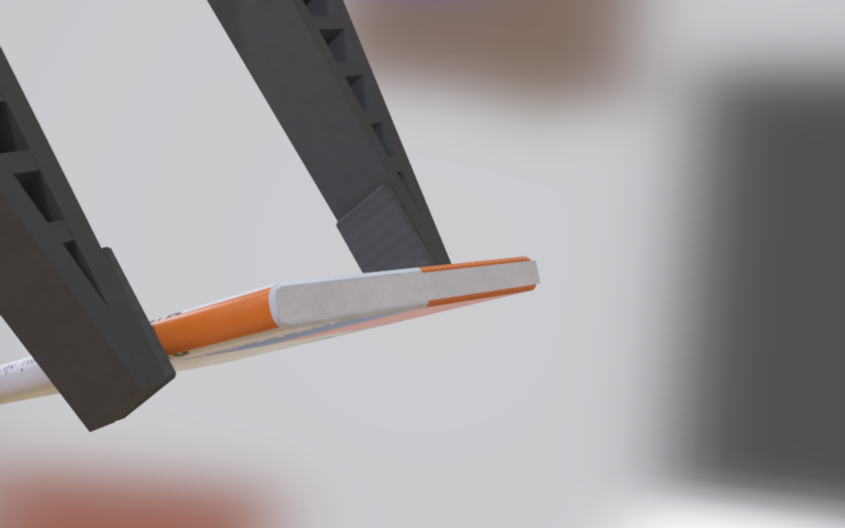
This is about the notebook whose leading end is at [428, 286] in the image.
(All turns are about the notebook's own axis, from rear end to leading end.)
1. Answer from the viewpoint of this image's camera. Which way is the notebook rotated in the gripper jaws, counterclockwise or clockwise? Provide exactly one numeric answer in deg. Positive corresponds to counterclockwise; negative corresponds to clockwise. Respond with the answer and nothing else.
-8
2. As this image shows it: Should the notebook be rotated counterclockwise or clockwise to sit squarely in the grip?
Counterclockwise
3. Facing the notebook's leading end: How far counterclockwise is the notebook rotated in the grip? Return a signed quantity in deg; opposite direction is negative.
-8
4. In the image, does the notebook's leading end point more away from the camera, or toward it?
Toward
